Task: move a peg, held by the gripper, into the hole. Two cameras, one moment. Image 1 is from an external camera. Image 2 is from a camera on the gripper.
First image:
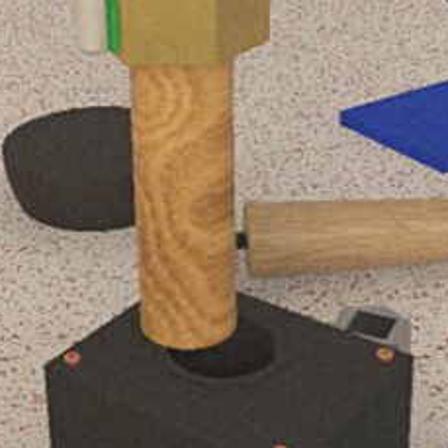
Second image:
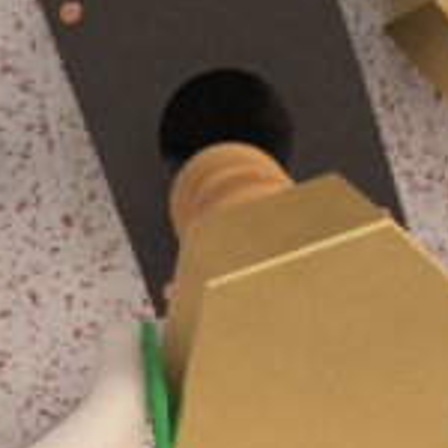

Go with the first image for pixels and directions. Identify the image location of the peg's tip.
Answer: (188, 321)

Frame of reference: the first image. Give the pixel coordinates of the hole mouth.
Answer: (222, 345)

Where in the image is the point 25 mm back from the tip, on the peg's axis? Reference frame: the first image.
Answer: (186, 240)

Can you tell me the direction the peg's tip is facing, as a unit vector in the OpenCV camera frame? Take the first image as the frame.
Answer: [0.04, 0.93, 0.37]

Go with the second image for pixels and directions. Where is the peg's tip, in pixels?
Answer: (230, 203)

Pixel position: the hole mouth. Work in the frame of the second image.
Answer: (226, 136)

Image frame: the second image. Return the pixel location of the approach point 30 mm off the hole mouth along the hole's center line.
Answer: (246, 159)

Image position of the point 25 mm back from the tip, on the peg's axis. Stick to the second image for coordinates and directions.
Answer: (246, 230)

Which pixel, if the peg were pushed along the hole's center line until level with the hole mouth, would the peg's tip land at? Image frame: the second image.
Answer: (230, 203)

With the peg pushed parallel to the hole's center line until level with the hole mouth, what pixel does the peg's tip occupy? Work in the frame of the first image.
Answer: (188, 322)

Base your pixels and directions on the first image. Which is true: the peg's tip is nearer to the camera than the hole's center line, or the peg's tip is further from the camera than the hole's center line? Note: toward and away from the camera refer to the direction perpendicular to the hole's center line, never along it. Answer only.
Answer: further

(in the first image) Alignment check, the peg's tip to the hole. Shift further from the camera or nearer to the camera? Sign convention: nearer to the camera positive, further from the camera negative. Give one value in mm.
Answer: 11.6

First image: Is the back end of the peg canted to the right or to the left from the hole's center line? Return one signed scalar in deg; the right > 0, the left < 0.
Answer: 0

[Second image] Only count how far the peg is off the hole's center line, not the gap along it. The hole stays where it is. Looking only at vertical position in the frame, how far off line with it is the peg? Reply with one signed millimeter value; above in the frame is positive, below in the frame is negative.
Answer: -14.6 mm

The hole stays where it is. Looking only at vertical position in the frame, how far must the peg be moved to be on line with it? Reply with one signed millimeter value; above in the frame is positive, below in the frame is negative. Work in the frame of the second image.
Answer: +14.6 mm
